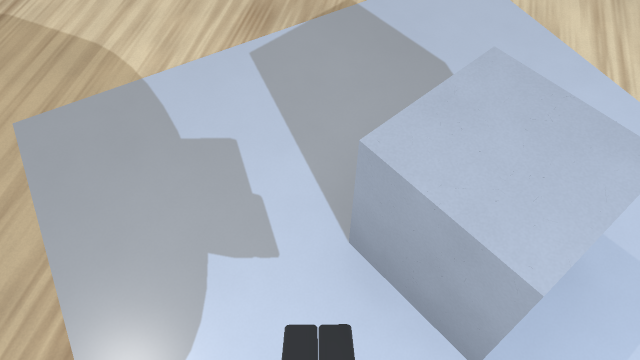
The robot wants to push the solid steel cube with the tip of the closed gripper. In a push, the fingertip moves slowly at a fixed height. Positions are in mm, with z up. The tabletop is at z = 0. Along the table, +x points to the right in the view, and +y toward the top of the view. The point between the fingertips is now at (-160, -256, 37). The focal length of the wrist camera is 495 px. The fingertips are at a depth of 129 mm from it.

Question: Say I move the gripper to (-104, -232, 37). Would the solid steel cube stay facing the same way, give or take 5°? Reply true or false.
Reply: false

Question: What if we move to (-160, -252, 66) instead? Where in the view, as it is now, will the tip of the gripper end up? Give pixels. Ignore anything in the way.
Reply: (317, 287)

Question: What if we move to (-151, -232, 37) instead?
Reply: (348, 263)
